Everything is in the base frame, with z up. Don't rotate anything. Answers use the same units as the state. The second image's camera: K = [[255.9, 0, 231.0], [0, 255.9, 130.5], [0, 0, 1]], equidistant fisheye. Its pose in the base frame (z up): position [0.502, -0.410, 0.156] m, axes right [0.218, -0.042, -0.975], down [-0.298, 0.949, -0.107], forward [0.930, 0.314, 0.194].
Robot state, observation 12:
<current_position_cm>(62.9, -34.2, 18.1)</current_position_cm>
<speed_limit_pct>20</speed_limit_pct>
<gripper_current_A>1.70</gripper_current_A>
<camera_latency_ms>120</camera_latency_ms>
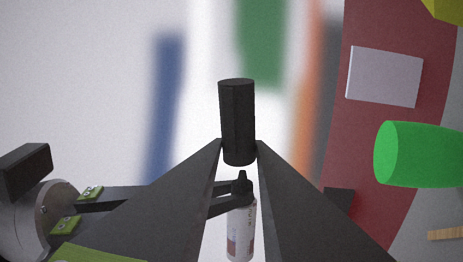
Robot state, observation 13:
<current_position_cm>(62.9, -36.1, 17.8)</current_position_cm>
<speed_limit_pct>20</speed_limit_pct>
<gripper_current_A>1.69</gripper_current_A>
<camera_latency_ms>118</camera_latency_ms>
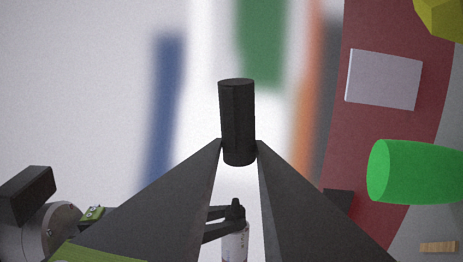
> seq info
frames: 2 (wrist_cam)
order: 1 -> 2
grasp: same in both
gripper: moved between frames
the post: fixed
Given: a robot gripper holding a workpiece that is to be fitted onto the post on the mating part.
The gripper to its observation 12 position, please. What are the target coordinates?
(62.9, -34.2, 18.1)
